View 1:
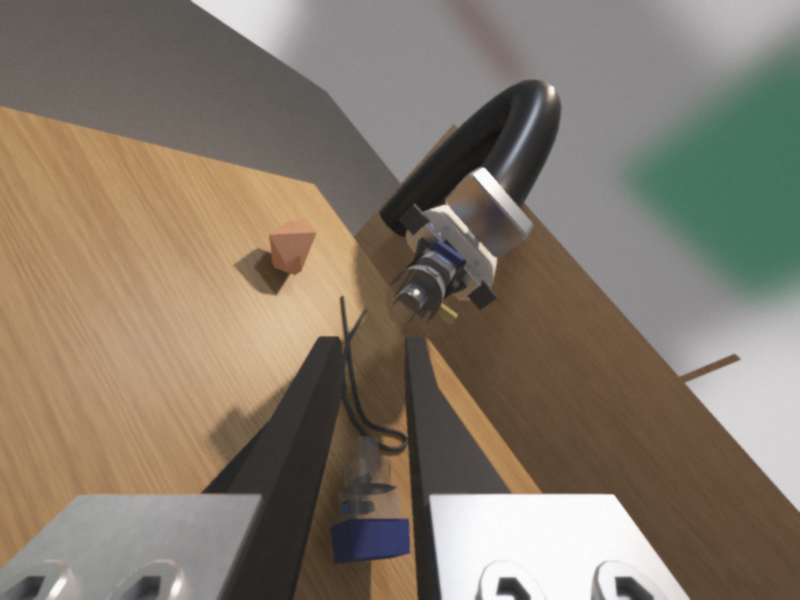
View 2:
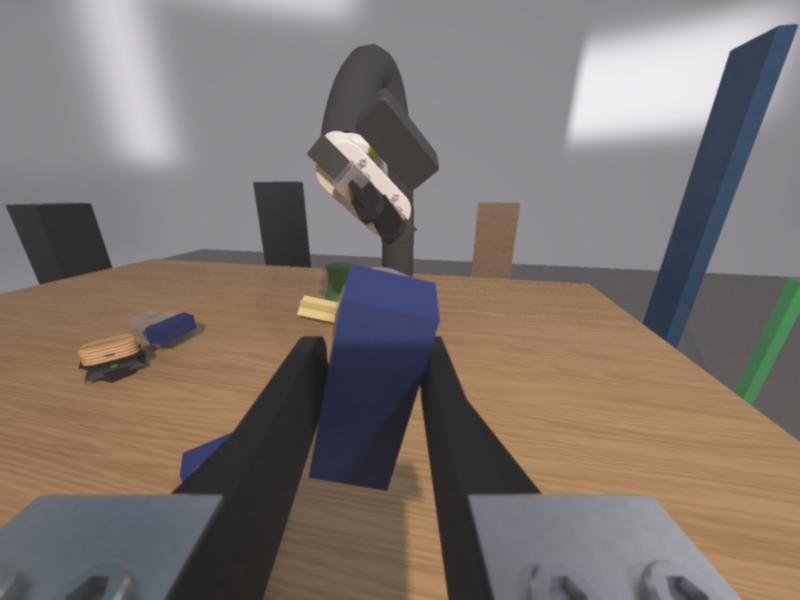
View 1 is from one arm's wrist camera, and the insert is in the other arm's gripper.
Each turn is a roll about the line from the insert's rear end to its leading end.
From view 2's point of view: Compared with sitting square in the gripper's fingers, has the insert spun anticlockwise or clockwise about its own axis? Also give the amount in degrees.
13° clockwise

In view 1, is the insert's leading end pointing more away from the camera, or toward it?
toward
